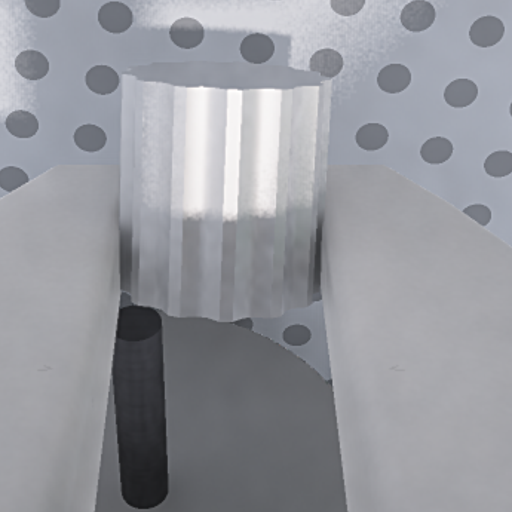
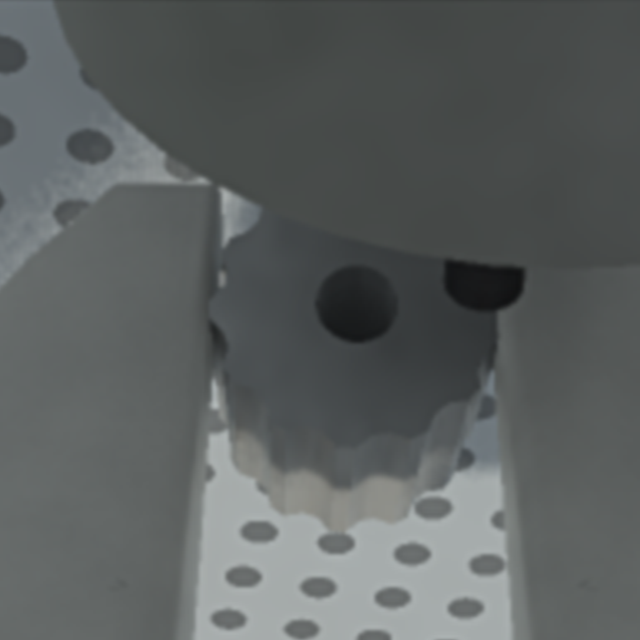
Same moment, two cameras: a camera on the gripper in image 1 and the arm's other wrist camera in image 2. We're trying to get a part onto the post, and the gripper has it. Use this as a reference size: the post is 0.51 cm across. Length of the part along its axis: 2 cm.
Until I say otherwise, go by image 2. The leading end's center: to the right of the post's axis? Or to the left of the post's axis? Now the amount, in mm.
Left, 8.1 mm
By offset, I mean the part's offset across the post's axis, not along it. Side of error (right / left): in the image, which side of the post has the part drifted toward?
Left
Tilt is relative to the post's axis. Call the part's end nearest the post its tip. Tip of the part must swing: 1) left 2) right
1
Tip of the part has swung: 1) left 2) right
2
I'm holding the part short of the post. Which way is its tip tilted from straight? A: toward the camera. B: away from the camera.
A
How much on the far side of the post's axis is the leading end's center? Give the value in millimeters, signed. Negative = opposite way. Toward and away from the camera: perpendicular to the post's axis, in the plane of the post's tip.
1.0
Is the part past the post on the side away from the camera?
Yes
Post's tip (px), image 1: (135, 322)
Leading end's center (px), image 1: (218, 284)
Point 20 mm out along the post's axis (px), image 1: (125, 148)
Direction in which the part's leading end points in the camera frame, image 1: [-0.04, 0.98, 0.19]
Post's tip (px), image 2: (483, 281)
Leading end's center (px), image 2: (357, 303)
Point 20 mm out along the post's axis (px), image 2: (470, 477)
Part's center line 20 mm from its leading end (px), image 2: (346, 402)
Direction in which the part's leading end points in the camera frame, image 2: [0.04, -0.52, -0.85]
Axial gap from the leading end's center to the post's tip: 3.6 mm
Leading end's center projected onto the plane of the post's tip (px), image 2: (357, 265)
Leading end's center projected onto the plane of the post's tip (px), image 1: (218, 312)
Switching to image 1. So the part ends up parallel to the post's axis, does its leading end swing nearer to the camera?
No
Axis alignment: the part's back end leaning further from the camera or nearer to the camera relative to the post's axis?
Further
